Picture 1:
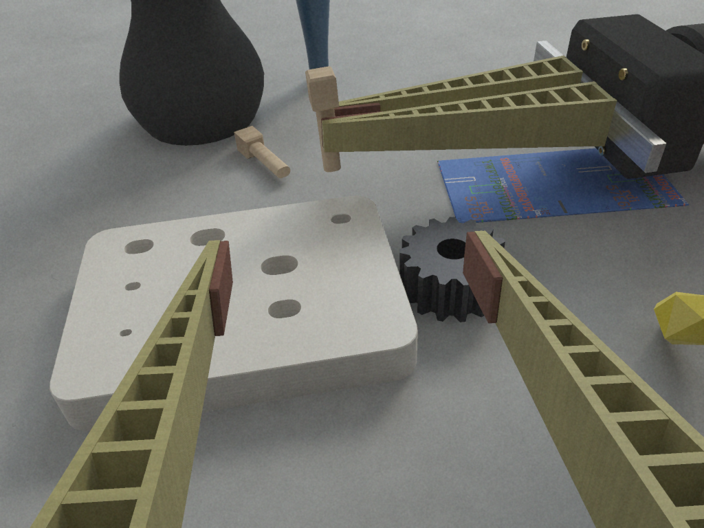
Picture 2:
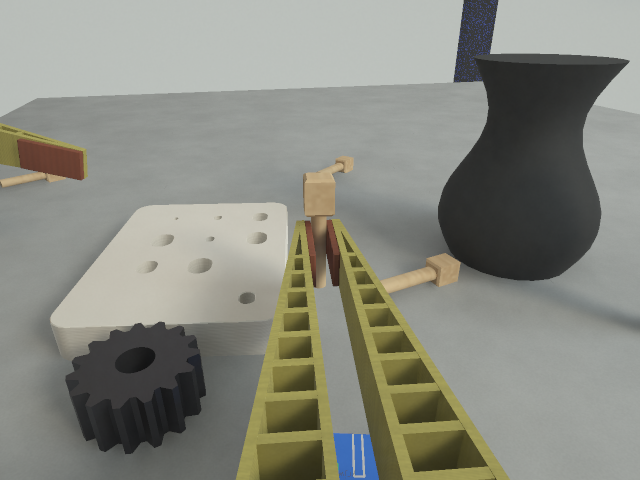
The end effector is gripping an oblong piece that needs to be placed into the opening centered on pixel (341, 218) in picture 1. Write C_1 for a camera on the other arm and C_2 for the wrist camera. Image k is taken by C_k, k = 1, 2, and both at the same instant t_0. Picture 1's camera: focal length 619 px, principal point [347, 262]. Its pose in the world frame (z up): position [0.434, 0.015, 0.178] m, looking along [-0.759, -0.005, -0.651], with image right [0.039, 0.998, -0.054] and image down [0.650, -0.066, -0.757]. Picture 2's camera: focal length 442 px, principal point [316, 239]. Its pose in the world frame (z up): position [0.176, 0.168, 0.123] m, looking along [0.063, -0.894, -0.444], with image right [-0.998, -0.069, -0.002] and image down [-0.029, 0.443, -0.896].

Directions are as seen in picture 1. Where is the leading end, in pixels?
[332, 168]
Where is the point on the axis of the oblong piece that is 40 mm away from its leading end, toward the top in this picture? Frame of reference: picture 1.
[322, 87]
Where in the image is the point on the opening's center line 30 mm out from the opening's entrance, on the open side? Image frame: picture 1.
[336, 158]
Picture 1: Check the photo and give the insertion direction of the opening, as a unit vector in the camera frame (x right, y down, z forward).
[0.05, 0.76, 0.65]
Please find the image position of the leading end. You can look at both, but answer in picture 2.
[318, 283]
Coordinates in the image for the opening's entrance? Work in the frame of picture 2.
[247, 297]
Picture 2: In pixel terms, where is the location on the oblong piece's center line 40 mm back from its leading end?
[318, 193]
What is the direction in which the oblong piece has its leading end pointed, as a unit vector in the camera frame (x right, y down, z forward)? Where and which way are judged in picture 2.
[0.00, 0.91, 0.41]
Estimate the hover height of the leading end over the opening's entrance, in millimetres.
6.6 mm
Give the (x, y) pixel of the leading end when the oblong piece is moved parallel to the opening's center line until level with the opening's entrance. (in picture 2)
[318, 296]
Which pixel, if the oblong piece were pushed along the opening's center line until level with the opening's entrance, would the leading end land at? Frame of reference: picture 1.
[333, 180]
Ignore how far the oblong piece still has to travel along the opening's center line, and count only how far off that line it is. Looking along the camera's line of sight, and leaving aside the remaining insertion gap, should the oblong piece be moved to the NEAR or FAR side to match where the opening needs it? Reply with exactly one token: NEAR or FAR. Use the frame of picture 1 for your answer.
NEAR
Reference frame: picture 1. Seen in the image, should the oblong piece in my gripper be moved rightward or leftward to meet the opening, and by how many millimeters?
Rightward, 2.1 mm
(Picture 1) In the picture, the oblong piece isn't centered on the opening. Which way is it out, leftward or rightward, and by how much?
Leftward, 2.1 mm
